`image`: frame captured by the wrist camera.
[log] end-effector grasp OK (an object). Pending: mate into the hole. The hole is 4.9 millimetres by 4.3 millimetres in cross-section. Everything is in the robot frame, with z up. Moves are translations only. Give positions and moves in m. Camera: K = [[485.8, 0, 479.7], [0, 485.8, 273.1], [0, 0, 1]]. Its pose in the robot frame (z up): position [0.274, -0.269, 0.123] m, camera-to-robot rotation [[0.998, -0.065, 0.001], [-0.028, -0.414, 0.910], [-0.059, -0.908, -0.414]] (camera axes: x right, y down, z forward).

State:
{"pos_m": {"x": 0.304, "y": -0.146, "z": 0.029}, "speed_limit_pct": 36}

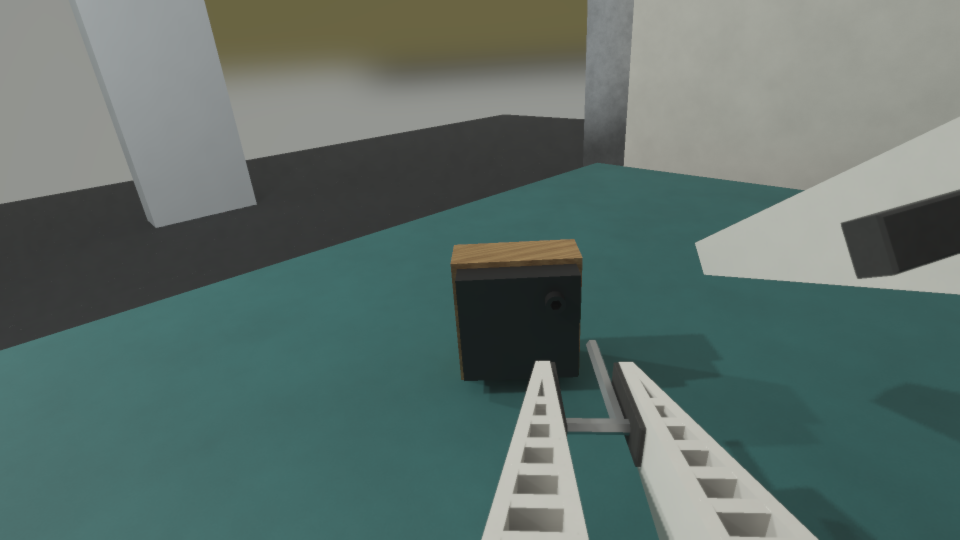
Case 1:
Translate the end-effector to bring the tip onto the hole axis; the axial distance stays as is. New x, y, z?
{"x": 0.295, "y": -0.146, "z": 0.027}
